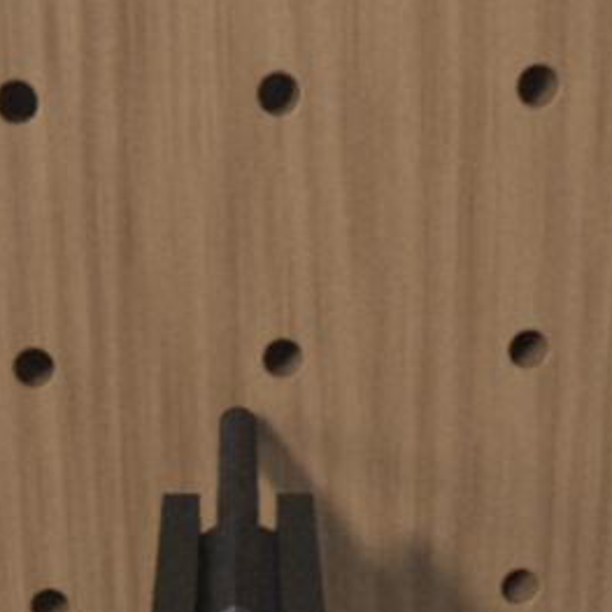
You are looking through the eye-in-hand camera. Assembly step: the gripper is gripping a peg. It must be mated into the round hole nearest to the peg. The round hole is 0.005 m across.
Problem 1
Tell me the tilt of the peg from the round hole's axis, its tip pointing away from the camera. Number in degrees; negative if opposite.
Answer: -7.6
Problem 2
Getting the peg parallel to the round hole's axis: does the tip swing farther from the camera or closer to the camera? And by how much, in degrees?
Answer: Farther, 7.6 deg
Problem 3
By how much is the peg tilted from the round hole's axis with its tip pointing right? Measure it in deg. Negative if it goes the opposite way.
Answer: 5.5
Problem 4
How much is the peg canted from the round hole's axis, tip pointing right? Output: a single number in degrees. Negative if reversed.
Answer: 5.5
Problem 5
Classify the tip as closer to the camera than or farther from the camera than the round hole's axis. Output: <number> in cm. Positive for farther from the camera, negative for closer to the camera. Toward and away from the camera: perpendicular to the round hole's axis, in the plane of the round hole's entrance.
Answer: 0.55
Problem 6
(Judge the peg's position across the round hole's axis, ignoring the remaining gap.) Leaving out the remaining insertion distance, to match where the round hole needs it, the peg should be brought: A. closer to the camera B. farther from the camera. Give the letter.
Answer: A
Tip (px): [237, 422]
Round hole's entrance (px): [283, 359]
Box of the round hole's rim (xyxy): [263, 339, 303, 378]
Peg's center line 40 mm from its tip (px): [238, 595]
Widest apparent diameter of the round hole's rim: 40 px
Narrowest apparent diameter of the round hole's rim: 39 px
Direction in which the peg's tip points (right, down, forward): [0.01, -0.43, 0.90]
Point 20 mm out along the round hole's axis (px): [299, 401]
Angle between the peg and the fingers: 0.0 deg
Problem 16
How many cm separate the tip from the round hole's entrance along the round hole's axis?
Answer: Unclear from nearly end-on: about 0.00 to 1.00 cm. A look from the side would settle it.
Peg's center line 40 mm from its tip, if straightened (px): [262, 538]
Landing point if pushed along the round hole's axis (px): [236, 417]
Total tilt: 9.4 deg
